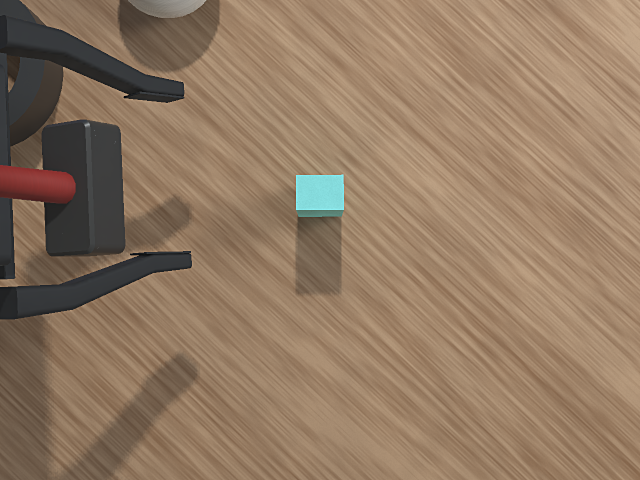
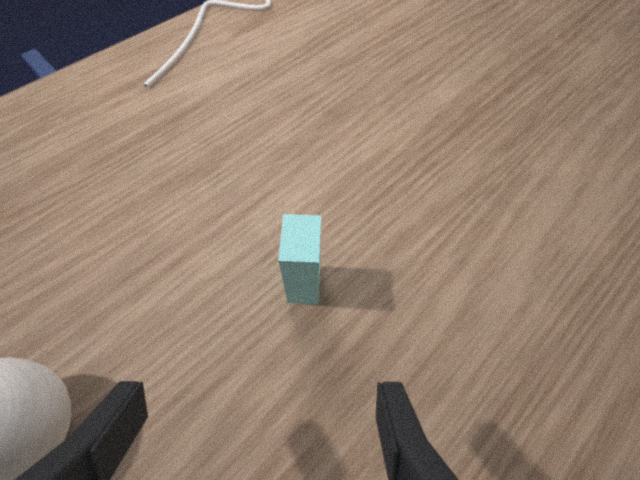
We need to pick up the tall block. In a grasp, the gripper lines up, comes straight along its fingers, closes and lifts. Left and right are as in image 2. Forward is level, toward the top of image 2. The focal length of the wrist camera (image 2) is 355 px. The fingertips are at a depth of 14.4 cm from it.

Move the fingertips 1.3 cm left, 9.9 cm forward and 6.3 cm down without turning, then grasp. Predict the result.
It's held firmly, and lifts cleanly.

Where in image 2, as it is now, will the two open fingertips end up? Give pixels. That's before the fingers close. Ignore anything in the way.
(199, 250) and (333, 251)

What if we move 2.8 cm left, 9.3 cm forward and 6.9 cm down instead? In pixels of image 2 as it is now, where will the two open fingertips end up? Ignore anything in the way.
(178, 263) and (311, 263)
